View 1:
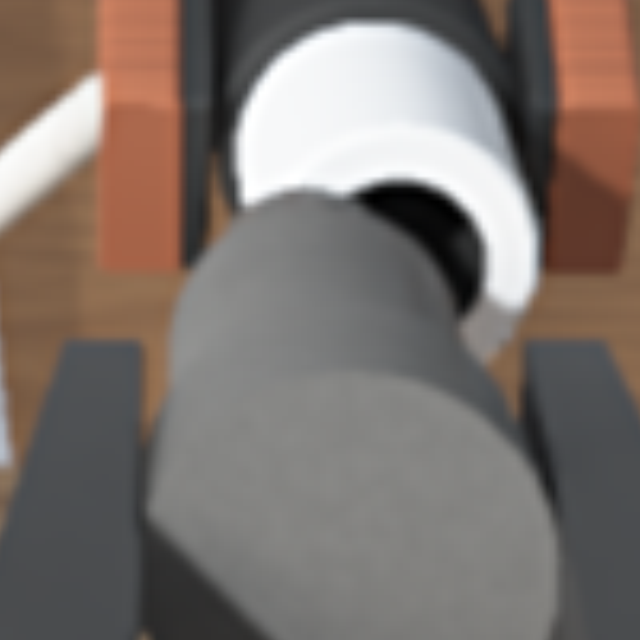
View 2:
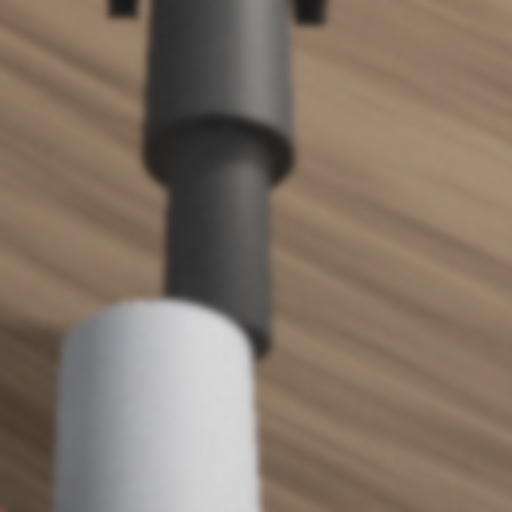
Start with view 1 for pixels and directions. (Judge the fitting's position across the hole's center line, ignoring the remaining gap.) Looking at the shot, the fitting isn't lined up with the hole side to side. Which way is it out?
Left
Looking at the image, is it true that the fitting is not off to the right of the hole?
Yes
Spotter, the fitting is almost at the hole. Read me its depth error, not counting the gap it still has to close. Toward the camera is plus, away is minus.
+1.1 mm
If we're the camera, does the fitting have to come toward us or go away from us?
away from us
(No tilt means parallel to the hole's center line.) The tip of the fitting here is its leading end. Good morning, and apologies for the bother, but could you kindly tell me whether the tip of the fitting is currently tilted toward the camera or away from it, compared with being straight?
Away
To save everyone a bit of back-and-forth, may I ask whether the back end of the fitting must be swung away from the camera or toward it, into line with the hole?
Away
